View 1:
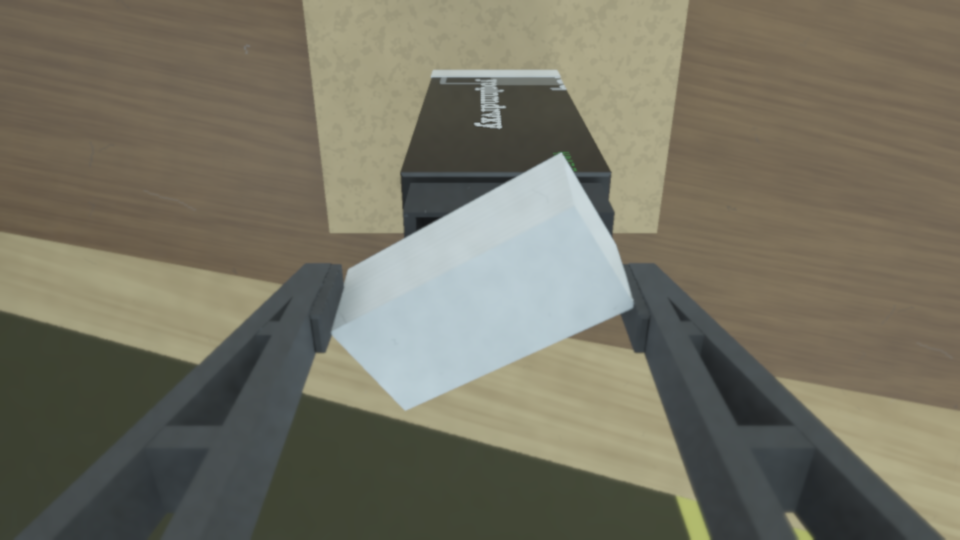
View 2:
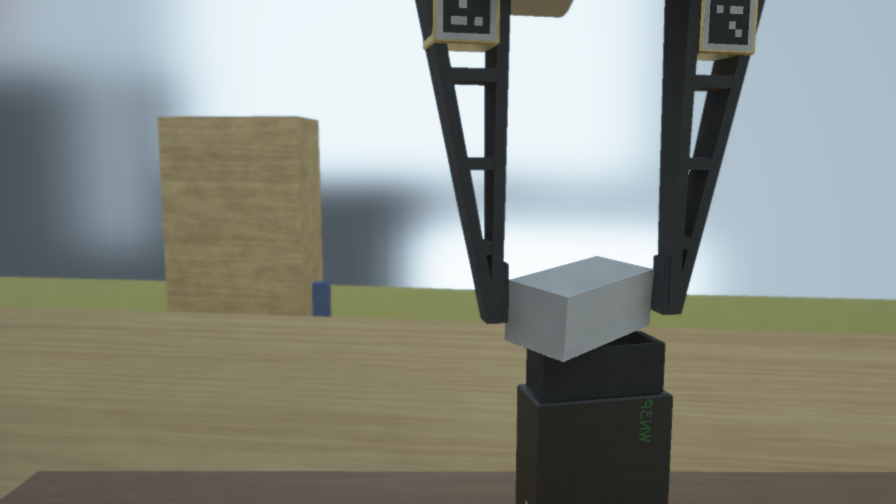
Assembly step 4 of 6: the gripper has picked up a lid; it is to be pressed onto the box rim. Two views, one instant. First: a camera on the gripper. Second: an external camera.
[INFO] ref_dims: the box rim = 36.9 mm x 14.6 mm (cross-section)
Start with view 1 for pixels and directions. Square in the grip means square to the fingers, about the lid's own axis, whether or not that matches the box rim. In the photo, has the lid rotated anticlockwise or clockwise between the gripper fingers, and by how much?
It has rotated 32° anticlockwise between the fingers.
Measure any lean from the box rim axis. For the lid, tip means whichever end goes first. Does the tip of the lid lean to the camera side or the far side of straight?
It leans to the camera side, by 7°.
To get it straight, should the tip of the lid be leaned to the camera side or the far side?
Lean it 7° to the far side.
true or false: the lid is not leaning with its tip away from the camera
true
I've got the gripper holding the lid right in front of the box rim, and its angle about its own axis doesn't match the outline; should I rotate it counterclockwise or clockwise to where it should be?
Rotate it 32° clockwise.
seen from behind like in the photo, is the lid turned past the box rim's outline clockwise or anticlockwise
anticlockwise
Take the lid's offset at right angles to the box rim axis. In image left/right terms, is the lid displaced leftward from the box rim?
Yes
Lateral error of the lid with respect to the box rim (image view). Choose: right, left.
Left
